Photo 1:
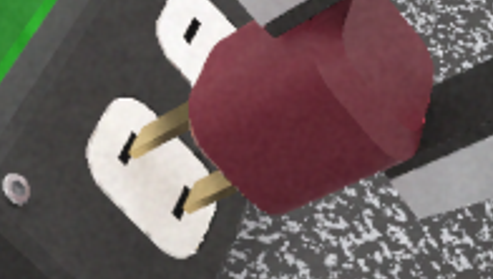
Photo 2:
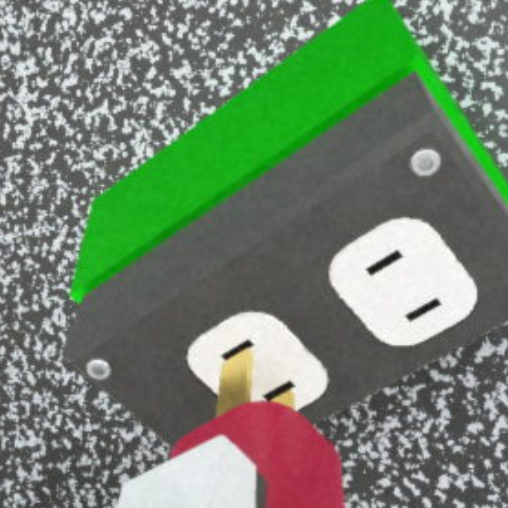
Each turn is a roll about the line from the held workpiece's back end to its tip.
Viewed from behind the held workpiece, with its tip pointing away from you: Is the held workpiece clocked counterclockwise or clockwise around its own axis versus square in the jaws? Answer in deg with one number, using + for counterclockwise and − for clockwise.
3
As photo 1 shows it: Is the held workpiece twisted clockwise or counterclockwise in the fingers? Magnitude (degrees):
counterclockwise, 3°
